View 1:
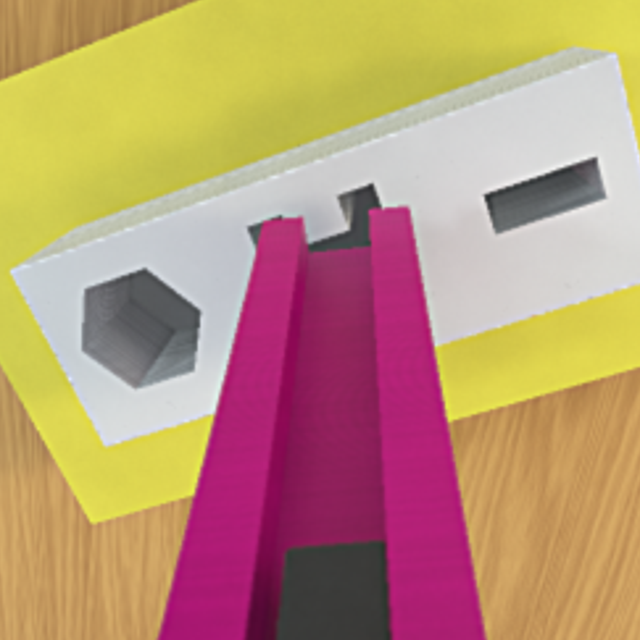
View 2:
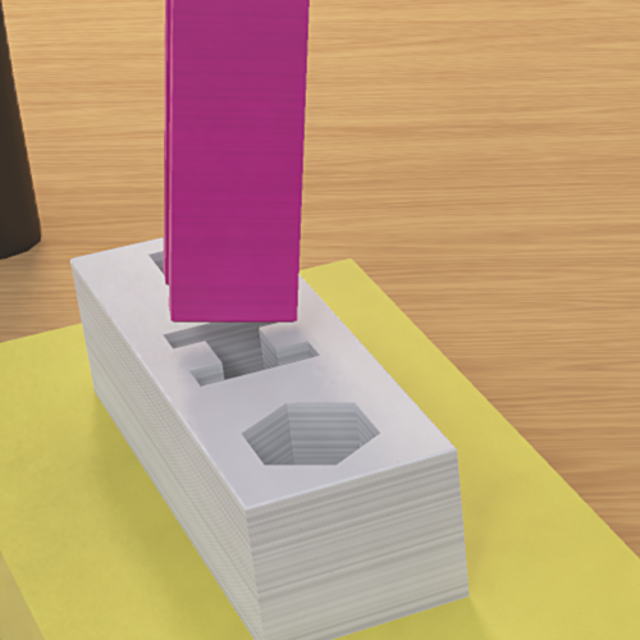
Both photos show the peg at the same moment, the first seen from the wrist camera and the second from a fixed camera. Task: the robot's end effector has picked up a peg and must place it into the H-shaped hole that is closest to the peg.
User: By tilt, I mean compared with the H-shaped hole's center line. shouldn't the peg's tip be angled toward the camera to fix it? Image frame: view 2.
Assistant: no
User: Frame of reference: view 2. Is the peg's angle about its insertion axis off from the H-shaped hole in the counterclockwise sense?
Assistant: No.
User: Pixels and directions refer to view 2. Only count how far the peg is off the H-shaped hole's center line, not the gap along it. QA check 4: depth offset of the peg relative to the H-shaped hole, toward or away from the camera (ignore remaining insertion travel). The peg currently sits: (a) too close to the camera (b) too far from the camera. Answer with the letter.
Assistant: b
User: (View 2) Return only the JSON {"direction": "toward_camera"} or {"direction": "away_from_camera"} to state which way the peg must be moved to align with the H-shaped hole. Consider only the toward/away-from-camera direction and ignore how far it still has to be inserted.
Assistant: {"direction": "toward_camera"}
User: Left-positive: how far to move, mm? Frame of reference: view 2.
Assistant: -1.4 mm
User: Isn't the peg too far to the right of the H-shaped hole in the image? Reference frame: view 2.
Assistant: No
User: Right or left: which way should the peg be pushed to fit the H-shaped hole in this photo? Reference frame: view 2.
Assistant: It should be pushed to the right.
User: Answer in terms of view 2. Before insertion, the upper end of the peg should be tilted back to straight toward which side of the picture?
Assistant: Left
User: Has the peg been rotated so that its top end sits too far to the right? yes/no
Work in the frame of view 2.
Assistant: yes
